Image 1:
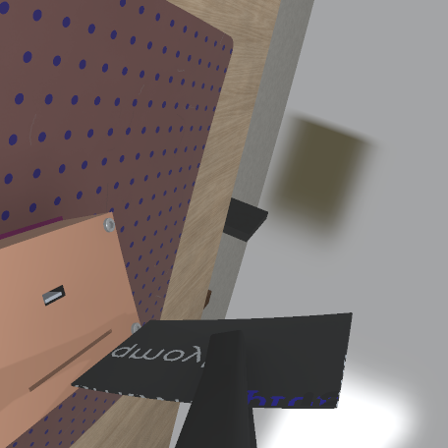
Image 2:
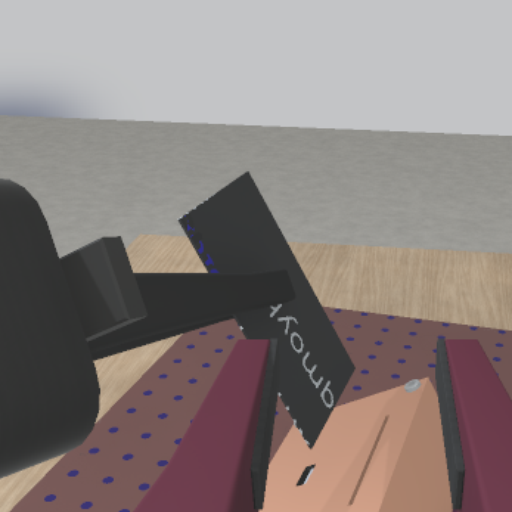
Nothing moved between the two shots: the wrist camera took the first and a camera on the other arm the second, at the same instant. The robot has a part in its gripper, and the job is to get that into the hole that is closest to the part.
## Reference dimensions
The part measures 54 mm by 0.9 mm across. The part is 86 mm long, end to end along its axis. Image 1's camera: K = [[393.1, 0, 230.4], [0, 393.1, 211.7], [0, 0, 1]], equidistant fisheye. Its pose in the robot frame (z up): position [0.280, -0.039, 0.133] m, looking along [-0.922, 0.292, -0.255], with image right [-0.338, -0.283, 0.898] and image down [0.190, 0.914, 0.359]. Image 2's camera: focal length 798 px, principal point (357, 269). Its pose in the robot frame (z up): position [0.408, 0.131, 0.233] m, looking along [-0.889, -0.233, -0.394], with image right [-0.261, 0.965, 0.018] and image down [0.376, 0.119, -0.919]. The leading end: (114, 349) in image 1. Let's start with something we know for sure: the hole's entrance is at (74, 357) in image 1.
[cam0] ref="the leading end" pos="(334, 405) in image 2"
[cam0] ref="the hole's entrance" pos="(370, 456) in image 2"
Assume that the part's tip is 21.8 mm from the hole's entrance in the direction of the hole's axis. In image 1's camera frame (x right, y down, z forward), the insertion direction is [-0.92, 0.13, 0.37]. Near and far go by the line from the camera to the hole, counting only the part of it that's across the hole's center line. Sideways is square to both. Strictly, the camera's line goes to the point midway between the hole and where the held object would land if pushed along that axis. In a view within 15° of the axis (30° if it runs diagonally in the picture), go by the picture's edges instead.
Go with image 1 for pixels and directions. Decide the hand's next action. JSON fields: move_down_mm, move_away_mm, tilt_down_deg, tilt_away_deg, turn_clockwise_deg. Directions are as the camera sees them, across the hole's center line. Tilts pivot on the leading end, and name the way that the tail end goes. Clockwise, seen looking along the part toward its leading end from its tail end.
{"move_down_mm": 5.0, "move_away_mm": -0.1, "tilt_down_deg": 0, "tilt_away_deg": 0, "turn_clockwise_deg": 0}
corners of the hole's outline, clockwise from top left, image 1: (29, 387), (110, 329), (111, 332), (31, 391)
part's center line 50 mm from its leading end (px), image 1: (235, 354)
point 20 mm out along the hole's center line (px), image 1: (110, 361)
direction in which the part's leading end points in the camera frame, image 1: [-0.92, 0.13, 0.37]
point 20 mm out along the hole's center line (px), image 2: (345, 410)
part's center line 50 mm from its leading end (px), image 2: (267, 285)
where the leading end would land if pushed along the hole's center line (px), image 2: (362, 454)
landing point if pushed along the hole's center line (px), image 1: (75, 345)
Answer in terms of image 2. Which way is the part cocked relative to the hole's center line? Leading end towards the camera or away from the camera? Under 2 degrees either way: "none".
none
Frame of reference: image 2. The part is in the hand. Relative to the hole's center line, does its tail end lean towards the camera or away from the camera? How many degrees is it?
0 degrees
